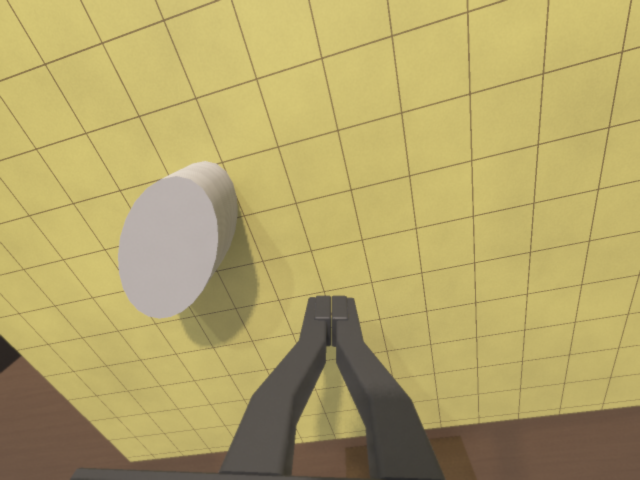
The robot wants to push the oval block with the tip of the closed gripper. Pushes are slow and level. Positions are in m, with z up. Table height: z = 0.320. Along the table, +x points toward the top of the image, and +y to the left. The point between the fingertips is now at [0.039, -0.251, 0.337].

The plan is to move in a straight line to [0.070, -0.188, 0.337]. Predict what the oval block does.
It slides along with almost no turn.

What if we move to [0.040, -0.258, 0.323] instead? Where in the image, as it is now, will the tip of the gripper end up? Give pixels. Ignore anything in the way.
[344, 291]

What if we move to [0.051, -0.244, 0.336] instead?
[318, 289]
